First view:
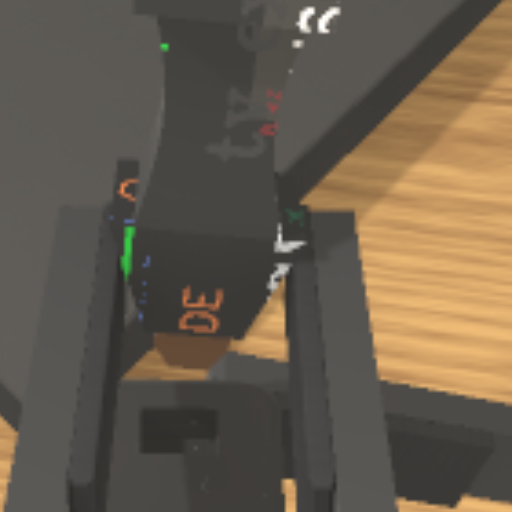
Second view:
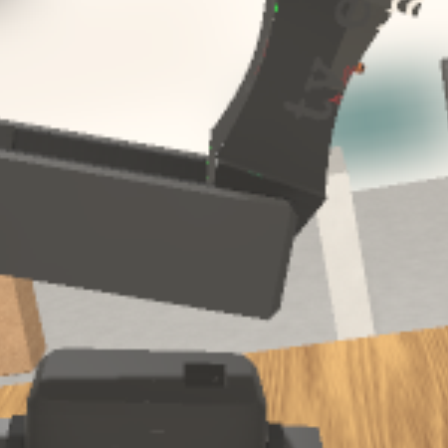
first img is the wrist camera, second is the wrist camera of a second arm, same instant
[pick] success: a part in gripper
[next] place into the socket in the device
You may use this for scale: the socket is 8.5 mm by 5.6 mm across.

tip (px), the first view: (188, 361)
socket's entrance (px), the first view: (178, 430)
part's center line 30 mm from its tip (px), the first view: (219, 97)
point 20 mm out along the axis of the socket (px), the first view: (178, 306)
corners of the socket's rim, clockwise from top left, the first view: (140, 407), (217, 408), (217, 454), (137, 453)
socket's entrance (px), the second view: (205, 374)
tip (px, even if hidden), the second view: (215, 298)
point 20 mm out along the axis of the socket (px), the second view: (210, 222)
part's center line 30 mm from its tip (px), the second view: (295, 76)
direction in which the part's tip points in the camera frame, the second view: [-0.31, 0.92, 0.22]
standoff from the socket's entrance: 10 mm
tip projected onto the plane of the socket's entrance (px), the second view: (212, 377)
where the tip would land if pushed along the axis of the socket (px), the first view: (187, 424)
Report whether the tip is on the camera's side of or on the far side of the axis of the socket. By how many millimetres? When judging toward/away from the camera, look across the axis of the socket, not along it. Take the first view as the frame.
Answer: far side, 1 mm
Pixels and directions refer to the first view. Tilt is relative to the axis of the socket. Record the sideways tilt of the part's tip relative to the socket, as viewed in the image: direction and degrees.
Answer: Left, 5.5°
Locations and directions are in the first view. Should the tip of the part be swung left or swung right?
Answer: It should be swung right.
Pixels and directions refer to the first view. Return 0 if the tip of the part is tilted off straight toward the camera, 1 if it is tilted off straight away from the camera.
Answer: 0
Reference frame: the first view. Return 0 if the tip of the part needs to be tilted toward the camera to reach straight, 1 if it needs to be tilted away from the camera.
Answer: 1
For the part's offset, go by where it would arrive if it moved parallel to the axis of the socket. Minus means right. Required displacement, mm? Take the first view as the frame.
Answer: 1 mm
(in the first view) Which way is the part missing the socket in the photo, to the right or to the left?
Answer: It's missing it to the right.
